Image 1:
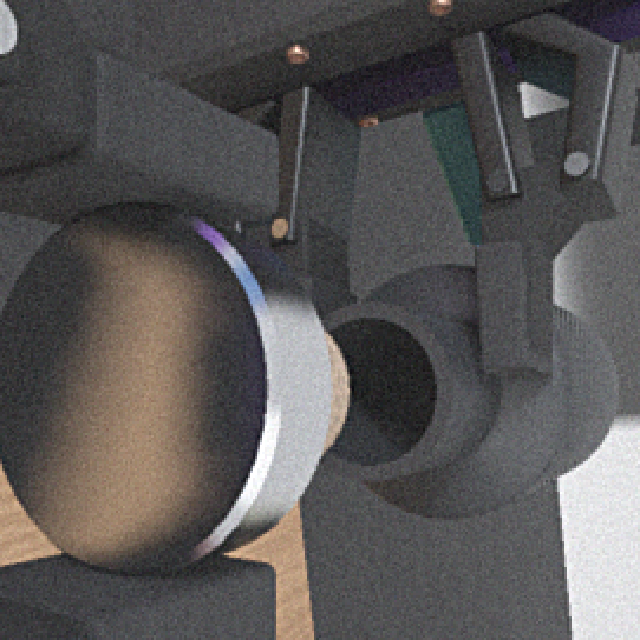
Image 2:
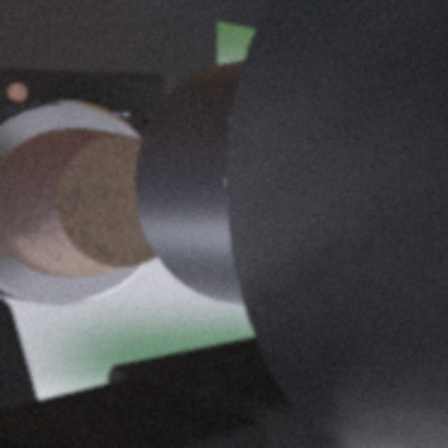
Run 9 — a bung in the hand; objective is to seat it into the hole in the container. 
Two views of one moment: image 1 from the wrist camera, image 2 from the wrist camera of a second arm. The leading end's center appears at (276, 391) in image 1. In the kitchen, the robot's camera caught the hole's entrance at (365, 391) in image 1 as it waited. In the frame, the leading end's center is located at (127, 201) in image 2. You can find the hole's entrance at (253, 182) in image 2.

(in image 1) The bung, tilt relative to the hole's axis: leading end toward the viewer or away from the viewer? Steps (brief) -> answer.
If it were straight, the bung would be seen about 32° from end-on
It's seen about 30° from end-on
Its tail end leans 32 - 30 = 2° toward the viewer, so its leading end points away from the viewer
So: Away
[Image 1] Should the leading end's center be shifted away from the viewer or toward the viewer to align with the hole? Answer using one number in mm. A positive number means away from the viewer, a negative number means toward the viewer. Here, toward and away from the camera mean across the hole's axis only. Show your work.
Image 1: leading end at (276, 391), hole at (365, 391)
Image 2: leading end at (127, 201), hole at (253, 182)
Let g be the gap along the axis, d the offset away from image 1's camera, and s the offset downward in image 1
s ≈ 0.0 mm
In image 1 it looks 13.4 mm out along the axis: 0.42 g + 0.91 d = 13.4
In image 2 it looks 21.9 mm out along the axis: 0.56 g + 0.06 d - 0.82 s = 21.9
Solving: g = 39.5 mm, d = -3.5 mm
So: 3.5
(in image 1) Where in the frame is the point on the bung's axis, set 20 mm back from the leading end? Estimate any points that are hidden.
(195, 390)
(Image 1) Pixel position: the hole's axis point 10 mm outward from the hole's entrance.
(343, 391)
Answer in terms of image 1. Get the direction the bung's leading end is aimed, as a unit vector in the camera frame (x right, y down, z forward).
[0.46, 0.00, 0.89]
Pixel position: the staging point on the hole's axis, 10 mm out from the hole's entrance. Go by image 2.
(216, 182)
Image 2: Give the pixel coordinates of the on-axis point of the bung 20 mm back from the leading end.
(78, 202)
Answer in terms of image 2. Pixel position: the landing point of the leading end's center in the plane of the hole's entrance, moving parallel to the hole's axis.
(255, 205)
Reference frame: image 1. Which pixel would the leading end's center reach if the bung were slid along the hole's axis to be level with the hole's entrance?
(381, 391)
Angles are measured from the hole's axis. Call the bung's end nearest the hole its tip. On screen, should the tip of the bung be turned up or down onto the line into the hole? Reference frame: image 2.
down
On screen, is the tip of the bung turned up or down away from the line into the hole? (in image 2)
up
